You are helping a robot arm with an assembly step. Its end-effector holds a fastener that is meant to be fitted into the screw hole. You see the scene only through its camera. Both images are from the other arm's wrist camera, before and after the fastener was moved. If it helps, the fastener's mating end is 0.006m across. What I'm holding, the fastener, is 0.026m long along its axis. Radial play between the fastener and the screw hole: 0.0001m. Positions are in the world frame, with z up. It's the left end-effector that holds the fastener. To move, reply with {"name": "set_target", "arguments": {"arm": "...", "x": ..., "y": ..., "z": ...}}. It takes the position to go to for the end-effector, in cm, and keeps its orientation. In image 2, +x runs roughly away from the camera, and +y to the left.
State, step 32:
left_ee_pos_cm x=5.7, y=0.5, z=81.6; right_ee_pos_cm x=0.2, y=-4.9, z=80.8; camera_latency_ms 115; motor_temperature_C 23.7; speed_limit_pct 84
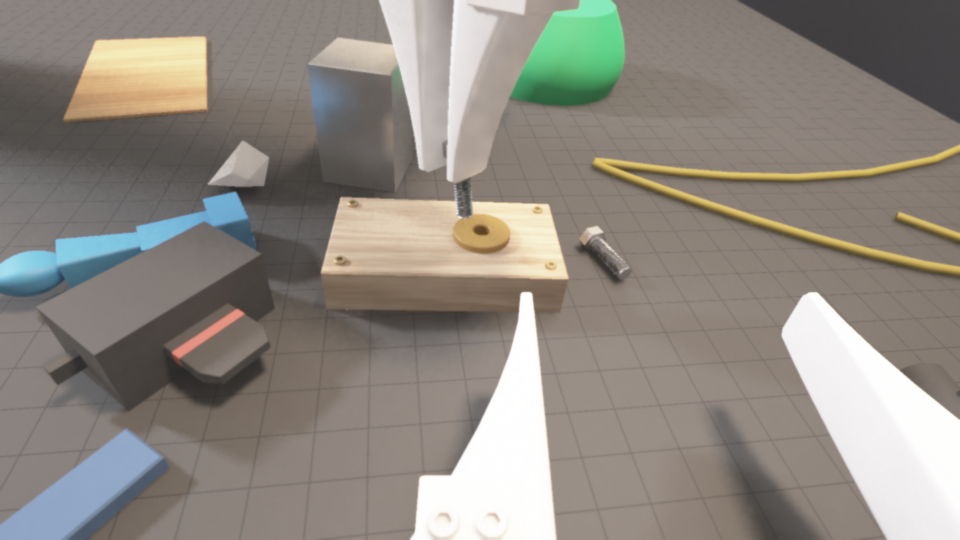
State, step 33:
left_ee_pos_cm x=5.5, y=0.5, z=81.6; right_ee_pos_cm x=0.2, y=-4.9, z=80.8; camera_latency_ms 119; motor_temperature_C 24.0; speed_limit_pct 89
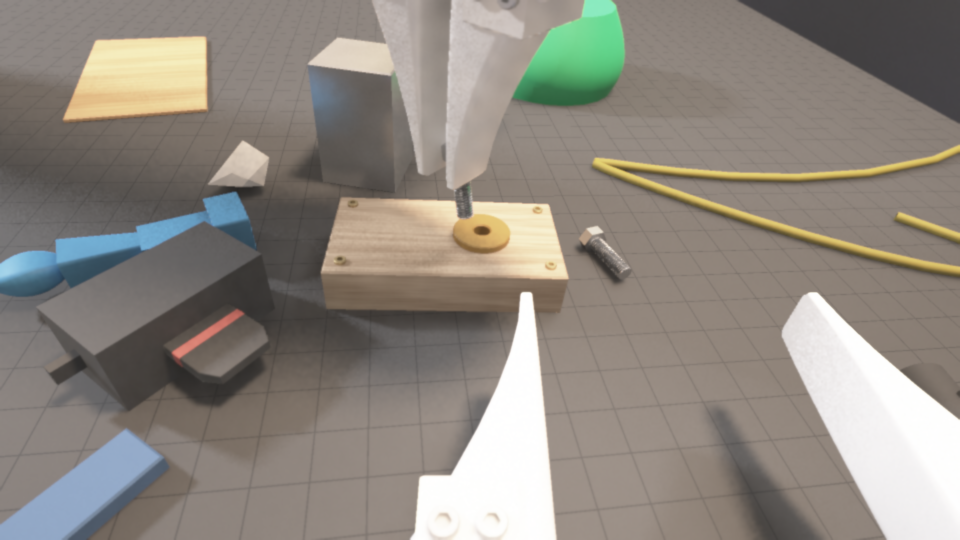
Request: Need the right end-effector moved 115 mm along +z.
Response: {"name": "set_target", "arguments": {"arm": "right", "x": 0.2, "y": -4.9, "z": 92.3}}

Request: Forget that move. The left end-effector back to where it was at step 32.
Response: {"name": "set_target", "arguments": {"arm": "left", "x": 5.7, "y": 0.5, "z": 81.6}}

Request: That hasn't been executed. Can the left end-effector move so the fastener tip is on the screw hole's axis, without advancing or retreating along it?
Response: {"name": "set_target", "arguments": {"arm": "left", "x": 6.2, "y": -0.2, "z": 81.6}}
